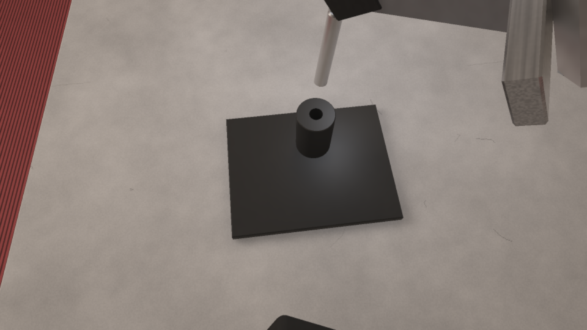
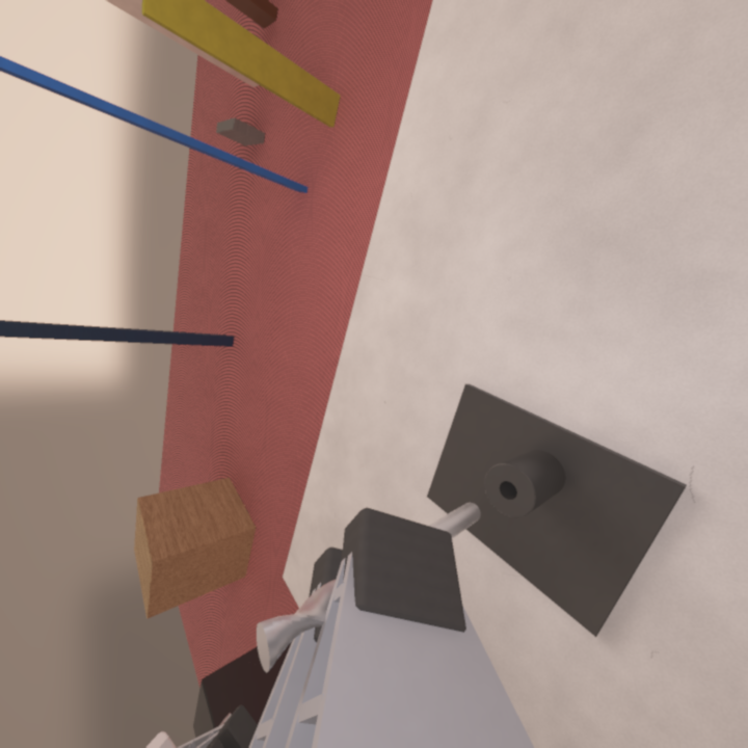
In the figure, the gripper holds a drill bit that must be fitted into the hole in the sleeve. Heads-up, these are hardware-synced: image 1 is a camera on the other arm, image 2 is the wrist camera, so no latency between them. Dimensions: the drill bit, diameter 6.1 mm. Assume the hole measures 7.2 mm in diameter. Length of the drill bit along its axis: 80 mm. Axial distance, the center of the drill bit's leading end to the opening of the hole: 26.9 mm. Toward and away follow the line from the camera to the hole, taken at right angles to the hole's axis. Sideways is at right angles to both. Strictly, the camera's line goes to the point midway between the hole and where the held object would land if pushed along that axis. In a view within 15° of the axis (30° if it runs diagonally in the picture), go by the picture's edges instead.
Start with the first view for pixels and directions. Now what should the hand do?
Swing the drill bit's rear end 5 degrees left and 10 degrees to the near side, pivoting on its leading end. Then guide it straight in.
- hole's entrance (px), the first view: (316, 114)
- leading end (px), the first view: (320, 82)
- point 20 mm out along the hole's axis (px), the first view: (318, 91)
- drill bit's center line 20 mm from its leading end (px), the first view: (328, 47)
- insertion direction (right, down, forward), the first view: [-0.01, 0.41, 0.91]
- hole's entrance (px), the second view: (508, 490)
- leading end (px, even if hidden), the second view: (472, 511)
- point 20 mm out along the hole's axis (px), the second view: (481, 504)
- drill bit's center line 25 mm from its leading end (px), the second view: (438, 533)
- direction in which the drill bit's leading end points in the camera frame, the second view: [0.61, 0.09, 0.79]
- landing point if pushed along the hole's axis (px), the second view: (508, 491)
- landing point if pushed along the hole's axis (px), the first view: (316, 114)
